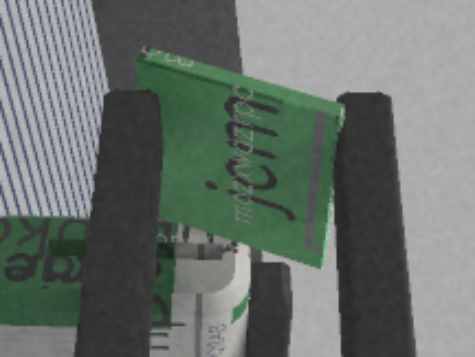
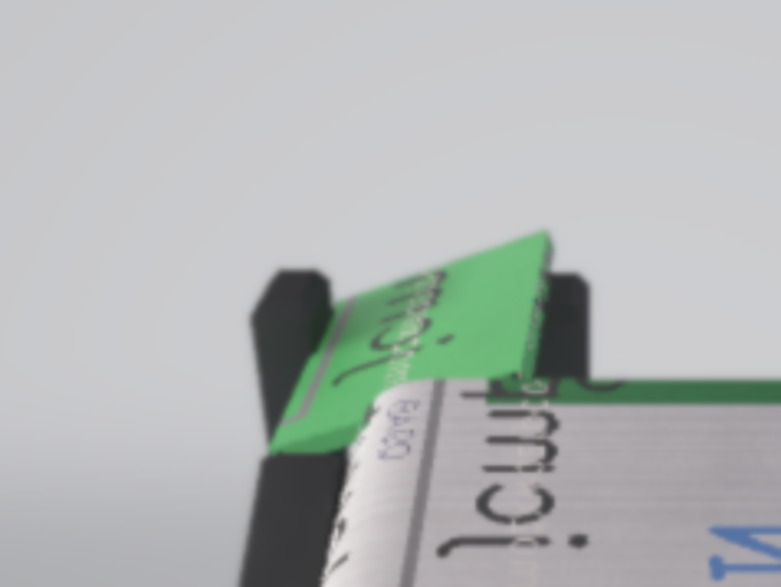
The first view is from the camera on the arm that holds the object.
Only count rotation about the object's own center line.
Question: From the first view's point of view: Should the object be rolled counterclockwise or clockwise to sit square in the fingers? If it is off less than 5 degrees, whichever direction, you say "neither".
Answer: counterclockwise
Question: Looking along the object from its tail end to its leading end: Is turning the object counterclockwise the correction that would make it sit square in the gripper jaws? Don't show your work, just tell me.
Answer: yes
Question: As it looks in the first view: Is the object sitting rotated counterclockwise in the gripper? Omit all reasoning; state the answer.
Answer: no
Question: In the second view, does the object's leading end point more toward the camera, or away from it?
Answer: toward
